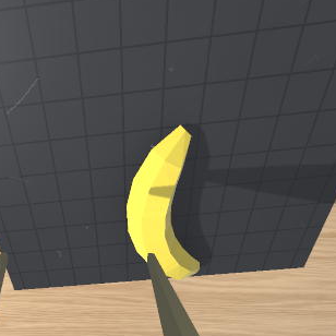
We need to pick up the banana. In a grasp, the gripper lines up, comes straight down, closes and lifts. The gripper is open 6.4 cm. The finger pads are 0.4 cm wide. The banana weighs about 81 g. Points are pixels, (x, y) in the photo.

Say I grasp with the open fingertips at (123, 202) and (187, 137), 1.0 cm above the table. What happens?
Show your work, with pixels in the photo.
Way in: a finger hits the banana at (126, 207).
Answer: A finger hits the banana on the way in.
